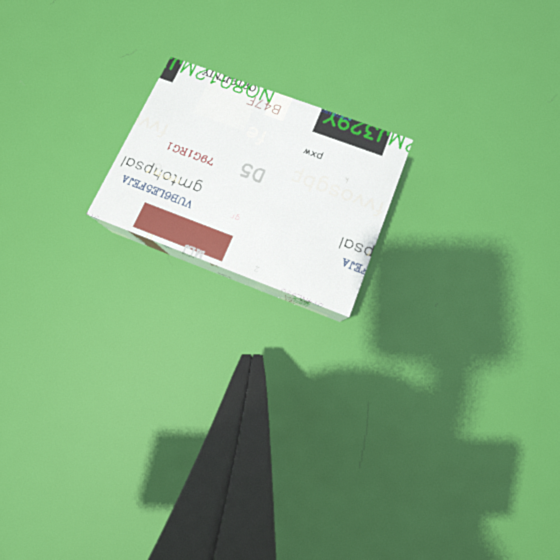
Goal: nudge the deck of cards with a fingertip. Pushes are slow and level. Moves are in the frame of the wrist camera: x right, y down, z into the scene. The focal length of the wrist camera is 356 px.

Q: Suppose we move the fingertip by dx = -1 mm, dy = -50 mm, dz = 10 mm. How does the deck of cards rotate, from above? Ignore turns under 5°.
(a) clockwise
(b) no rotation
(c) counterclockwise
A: b
